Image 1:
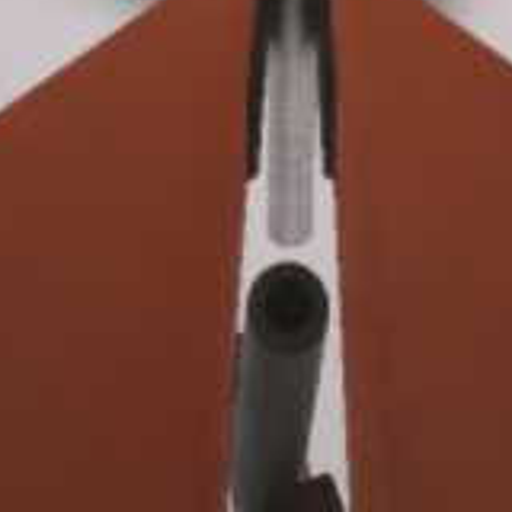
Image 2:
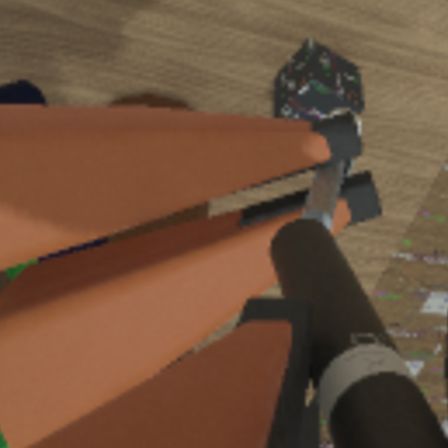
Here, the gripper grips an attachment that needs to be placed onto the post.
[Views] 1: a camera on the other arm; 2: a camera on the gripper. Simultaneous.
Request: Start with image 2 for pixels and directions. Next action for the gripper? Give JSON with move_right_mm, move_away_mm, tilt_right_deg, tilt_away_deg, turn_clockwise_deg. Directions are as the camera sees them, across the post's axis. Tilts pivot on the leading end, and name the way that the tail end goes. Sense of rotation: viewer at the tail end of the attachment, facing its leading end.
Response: {"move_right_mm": 1.0, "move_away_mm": -0.8, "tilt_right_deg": -16, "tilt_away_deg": 5, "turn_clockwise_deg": 0}

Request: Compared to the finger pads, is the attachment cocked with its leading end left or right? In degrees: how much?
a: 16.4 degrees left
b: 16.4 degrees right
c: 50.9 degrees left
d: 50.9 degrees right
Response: a
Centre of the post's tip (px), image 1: (290,229)
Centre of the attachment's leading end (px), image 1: (288,304)
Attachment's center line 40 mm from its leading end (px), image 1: (265,479)
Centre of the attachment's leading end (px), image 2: (301,247)
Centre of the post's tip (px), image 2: (315,224)
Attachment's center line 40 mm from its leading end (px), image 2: (364,388)
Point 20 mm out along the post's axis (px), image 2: (300,277)
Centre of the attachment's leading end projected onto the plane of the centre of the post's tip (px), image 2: (308,227)
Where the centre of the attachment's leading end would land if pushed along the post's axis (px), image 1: (289,238)

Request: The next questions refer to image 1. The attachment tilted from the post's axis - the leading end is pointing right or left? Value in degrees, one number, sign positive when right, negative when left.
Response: 4.1

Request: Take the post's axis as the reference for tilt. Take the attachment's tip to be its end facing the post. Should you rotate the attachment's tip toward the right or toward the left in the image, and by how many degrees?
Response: Toward the left, 4.1°
